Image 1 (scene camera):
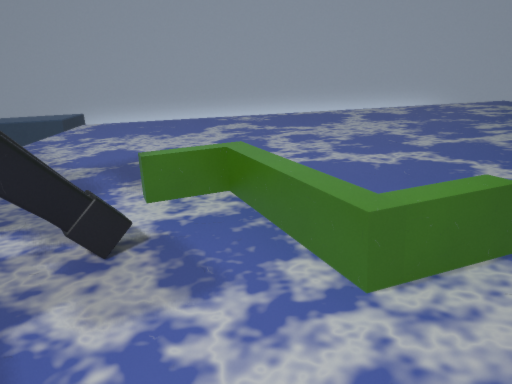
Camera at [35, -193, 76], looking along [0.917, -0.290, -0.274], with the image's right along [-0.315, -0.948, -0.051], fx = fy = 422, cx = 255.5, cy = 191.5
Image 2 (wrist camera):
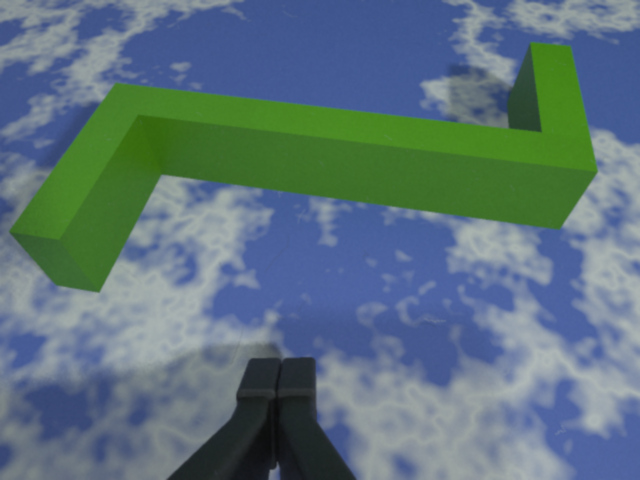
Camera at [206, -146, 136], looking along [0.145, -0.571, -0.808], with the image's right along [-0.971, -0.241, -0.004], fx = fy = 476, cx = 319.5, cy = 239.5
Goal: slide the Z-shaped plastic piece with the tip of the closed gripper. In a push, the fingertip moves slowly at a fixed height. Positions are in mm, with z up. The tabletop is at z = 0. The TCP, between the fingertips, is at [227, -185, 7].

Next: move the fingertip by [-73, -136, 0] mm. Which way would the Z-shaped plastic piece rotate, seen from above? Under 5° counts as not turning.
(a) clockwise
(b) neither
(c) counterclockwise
c

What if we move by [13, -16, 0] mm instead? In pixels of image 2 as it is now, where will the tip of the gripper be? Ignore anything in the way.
[257, 328]

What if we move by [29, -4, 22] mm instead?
[167, 318]

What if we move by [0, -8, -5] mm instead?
[292, 369]
